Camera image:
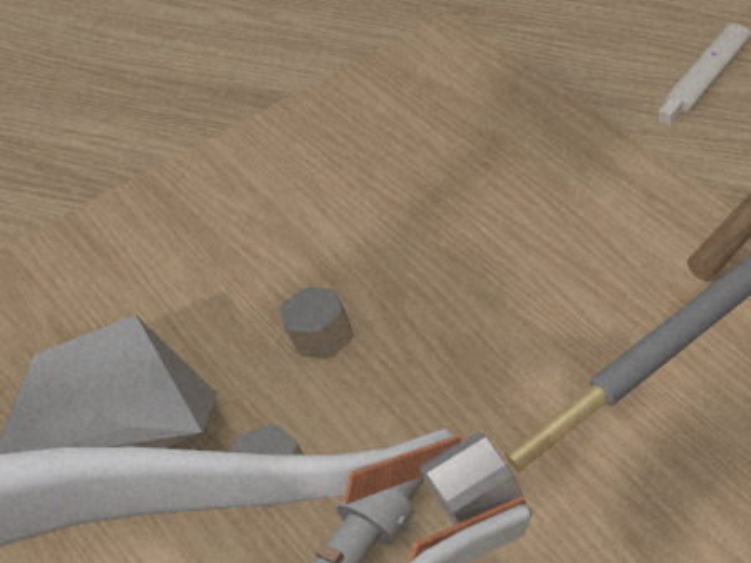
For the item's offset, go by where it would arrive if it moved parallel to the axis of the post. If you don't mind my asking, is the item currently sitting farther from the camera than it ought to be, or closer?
closer
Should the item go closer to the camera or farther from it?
Farther
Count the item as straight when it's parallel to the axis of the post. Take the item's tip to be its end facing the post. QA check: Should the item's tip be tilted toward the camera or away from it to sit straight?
The tip should be tilted 4.6° away from the camera.
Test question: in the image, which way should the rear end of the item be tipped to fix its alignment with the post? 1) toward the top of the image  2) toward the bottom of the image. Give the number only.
2
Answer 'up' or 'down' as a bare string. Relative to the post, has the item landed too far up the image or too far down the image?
up
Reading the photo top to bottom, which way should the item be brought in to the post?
Toward the bottom
